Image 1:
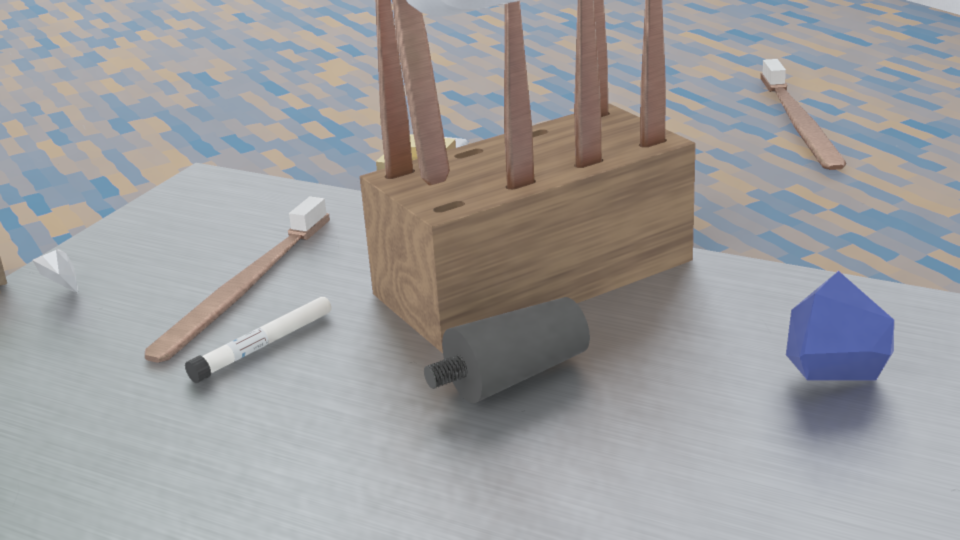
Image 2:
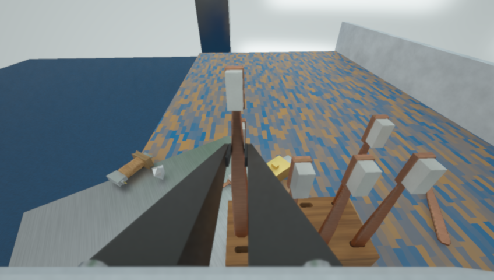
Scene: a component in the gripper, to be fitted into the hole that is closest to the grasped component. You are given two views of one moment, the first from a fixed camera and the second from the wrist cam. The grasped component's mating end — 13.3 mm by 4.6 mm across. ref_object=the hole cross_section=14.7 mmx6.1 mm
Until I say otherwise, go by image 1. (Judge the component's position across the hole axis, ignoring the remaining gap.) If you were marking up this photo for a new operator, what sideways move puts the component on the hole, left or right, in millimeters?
Right, 4 mm
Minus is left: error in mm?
-4 mm
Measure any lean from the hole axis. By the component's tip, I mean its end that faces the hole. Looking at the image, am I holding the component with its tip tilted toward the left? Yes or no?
No
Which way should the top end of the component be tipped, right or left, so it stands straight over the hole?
It should be tipped right.
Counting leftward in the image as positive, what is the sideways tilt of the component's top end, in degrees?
5°
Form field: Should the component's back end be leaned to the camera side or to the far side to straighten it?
The back end should be leaned 9° to the camera side.
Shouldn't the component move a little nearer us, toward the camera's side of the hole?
Yes
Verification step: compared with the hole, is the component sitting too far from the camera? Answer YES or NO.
YES
